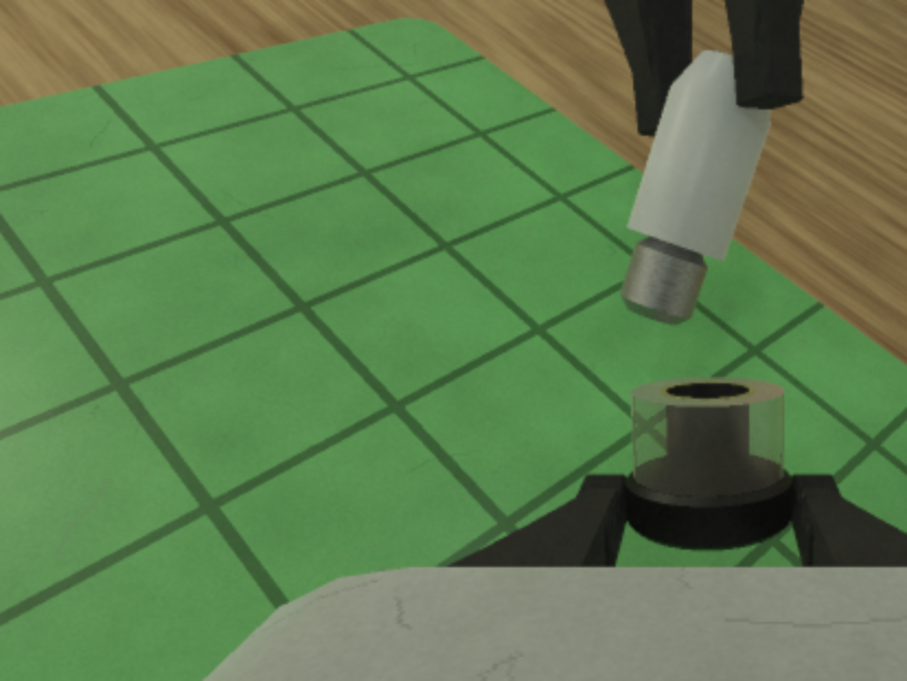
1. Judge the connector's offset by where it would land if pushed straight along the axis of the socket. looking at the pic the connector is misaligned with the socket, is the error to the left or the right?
to the left
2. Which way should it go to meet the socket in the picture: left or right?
Right
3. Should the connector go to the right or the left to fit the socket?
It should go to the right.
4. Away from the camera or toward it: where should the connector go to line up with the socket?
Toward it
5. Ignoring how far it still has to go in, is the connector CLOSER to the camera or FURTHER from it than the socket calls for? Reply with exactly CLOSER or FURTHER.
FURTHER
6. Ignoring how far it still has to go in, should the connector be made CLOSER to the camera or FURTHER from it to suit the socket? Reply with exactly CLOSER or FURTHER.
CLOSER
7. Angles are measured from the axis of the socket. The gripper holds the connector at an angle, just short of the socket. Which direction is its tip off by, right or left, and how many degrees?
Left, 20 degrees
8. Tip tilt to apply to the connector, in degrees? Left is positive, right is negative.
-20°
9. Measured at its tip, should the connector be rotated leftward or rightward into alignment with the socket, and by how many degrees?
Rightward, 20°
